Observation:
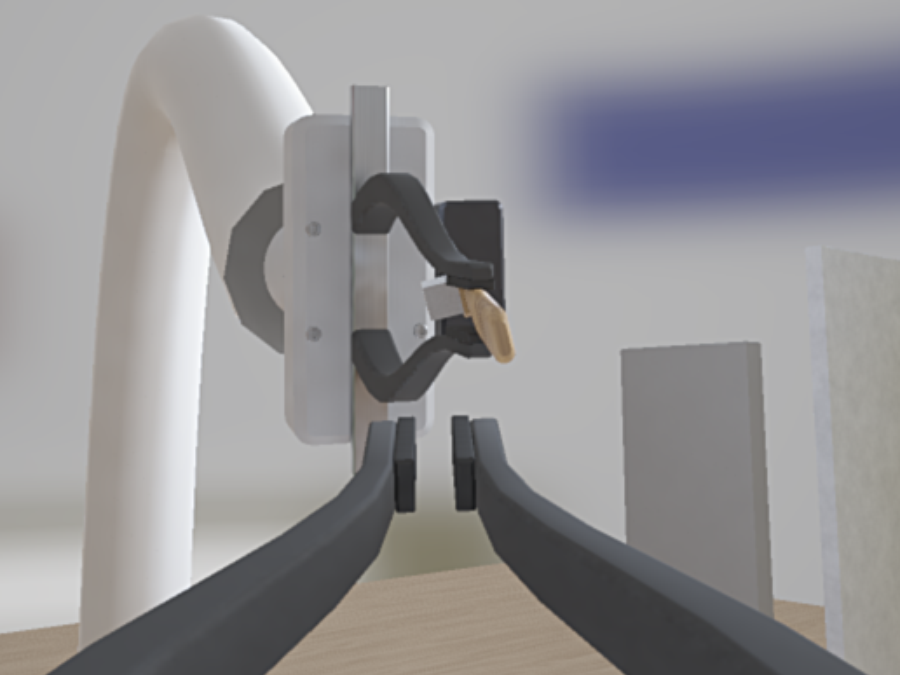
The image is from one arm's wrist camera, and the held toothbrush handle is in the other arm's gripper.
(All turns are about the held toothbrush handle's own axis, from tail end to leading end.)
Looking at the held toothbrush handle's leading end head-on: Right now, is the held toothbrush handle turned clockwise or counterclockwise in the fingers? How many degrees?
Counterclockwise, 14°
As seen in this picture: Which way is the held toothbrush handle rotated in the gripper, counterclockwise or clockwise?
Counterclockwise
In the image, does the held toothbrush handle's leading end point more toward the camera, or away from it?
Toward
